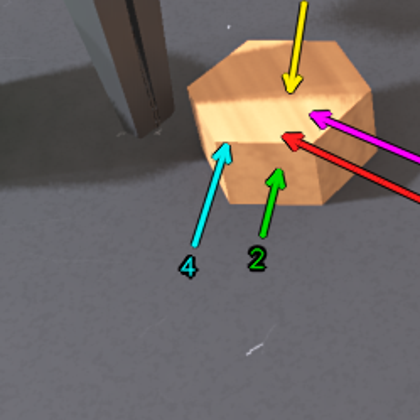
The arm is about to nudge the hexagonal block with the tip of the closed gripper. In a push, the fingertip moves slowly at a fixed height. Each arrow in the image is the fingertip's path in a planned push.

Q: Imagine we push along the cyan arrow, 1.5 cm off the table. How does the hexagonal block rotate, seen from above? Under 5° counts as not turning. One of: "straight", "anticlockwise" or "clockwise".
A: clockwise
